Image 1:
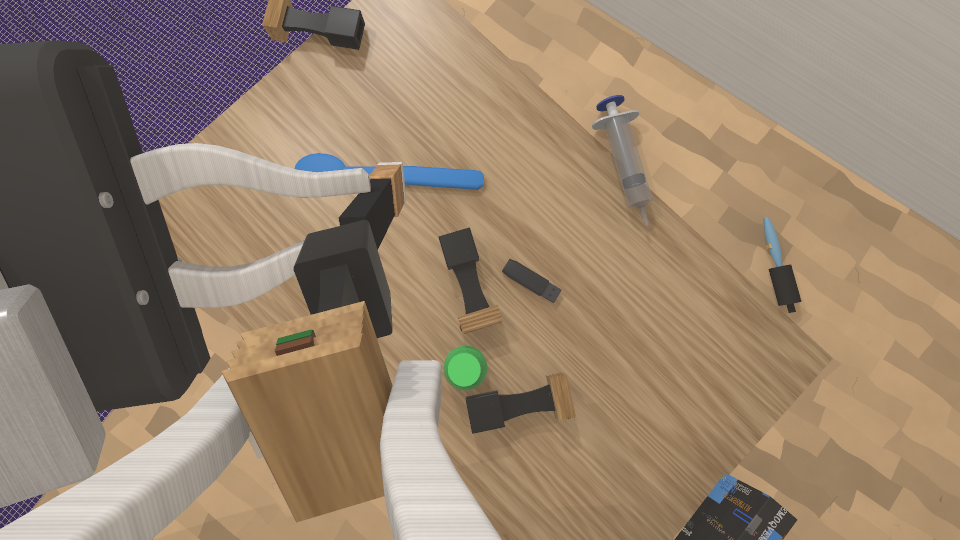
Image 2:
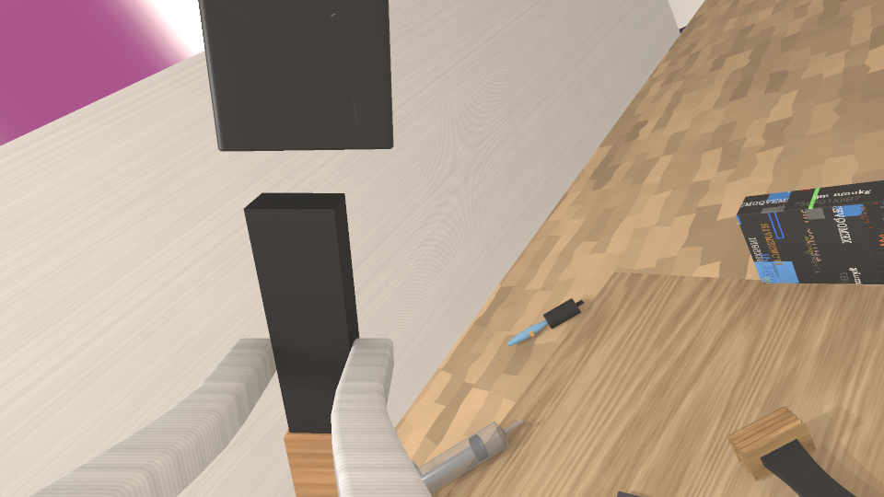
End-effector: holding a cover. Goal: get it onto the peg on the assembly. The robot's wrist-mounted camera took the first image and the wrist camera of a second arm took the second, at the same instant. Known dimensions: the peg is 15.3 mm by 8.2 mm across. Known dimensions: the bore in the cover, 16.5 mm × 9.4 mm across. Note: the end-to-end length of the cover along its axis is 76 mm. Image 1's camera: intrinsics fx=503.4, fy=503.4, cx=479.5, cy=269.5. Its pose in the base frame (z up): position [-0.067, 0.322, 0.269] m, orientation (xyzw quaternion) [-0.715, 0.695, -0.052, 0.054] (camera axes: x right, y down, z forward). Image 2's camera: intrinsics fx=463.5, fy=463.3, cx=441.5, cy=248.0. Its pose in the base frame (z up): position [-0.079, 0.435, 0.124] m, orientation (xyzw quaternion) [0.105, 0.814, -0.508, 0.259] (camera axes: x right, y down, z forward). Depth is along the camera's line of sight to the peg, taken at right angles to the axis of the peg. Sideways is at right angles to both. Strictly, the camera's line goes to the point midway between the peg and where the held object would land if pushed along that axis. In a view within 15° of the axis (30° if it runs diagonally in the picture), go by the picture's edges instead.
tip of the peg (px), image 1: (355, 240)
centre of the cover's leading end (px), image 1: (349, 266)
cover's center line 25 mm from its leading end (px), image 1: (345, 302)
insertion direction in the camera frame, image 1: [-0.01, -0.39, 0.92]
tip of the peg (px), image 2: (296, 200)
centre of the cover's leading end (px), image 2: (315, 146)
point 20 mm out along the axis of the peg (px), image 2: (278, 79)
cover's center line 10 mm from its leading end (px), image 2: (310, 82)
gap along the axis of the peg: 9.6 mm
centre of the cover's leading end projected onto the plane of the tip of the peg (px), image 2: (322, 201)
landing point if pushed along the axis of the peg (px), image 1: (356, 254)
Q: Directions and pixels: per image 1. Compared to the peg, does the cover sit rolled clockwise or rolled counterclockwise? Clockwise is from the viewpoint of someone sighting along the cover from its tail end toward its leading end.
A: counterclockwise
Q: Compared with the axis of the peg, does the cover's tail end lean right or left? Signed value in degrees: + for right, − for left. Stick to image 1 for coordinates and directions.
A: 8
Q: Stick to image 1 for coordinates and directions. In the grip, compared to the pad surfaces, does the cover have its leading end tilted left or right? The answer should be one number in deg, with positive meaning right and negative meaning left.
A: -10
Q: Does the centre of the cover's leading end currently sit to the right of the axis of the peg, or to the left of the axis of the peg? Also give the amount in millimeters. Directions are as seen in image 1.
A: 2.6 mm right
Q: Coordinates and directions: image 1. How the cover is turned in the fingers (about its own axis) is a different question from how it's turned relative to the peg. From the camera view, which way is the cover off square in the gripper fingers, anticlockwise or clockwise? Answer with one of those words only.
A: anticlockwise
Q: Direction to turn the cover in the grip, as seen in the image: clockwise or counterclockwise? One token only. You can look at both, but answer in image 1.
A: clockwise
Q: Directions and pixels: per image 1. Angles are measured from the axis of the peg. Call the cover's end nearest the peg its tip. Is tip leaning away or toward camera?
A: away
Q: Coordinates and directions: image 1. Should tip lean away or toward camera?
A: toward
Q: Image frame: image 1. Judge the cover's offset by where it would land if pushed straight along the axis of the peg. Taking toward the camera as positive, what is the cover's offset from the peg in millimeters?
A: -3.8 mm
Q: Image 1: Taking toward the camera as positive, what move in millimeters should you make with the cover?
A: 3.8 mm
